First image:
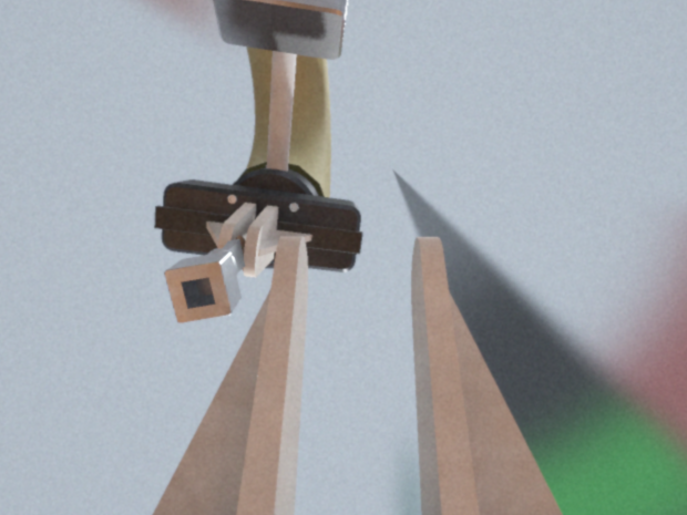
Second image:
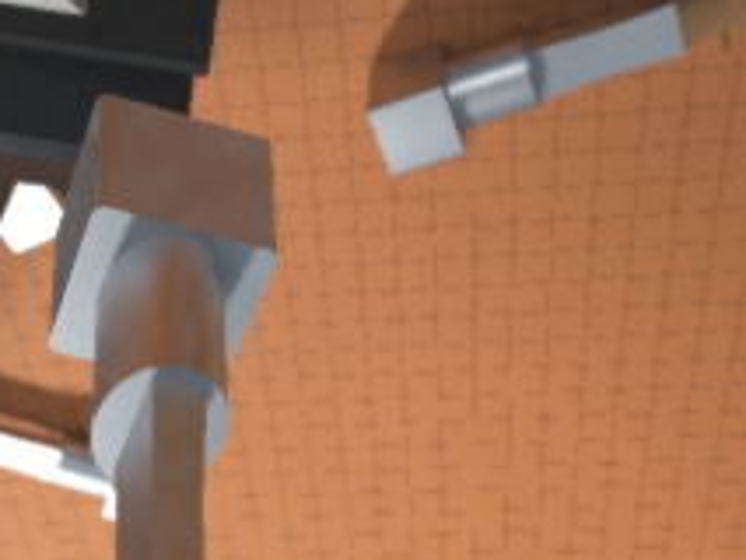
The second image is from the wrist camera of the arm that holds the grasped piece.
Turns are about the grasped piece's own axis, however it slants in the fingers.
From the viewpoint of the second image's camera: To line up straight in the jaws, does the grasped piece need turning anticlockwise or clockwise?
anticlockwise
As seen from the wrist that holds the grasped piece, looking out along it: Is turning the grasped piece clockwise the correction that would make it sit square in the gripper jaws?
no
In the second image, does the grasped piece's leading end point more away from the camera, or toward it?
away
